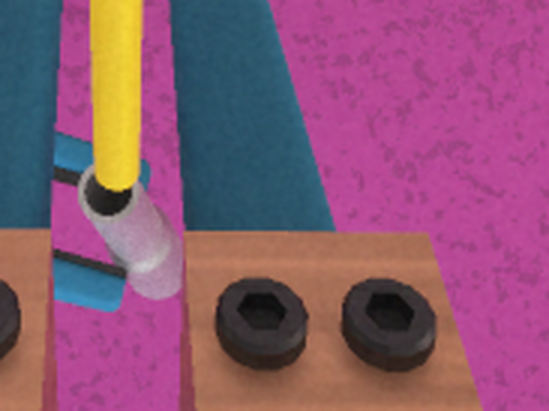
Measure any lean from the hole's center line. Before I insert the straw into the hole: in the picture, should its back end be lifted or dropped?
Dropped
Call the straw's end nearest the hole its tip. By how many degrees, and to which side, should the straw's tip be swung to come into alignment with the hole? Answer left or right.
10 degrees, right
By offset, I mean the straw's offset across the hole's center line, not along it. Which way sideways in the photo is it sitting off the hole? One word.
right
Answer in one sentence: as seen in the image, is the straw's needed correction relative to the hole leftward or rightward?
Its needed correction is leftward.
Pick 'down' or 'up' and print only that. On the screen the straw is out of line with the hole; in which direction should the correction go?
up
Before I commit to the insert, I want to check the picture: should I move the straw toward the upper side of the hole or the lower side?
Move it toward the upper side in the picture.
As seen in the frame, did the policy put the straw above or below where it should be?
Below
